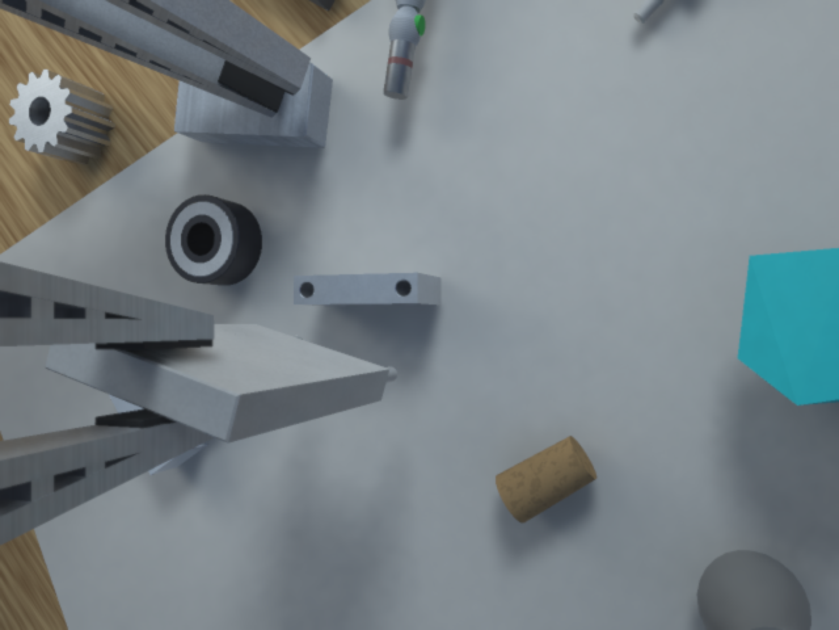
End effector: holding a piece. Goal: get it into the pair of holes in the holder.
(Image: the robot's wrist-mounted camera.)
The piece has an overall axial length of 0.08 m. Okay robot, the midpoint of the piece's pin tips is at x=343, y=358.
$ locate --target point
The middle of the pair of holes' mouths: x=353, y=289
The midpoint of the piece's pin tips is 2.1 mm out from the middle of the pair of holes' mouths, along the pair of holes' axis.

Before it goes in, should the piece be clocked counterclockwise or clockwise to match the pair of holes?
counterclockwise
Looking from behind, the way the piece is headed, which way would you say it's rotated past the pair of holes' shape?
Clockwise.
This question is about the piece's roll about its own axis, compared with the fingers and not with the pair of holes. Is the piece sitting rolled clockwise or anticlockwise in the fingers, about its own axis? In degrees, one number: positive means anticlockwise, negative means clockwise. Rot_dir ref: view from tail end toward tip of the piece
-16
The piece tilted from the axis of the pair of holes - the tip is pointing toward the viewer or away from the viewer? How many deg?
0°
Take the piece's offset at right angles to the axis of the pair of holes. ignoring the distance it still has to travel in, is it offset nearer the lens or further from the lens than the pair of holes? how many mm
further from the lens, 2 mm
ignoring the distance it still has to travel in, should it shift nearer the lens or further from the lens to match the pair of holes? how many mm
nearer the lens, 2 mm
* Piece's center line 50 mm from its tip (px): x=239, y=369
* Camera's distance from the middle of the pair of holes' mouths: 19.3 cm
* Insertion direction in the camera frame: [0.33, 0.00, 0.94]
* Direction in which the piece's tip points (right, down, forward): [0.33, 0.00, 0.94]
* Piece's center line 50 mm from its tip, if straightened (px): x=239, y=369
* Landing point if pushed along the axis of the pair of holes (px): x=346, y=357
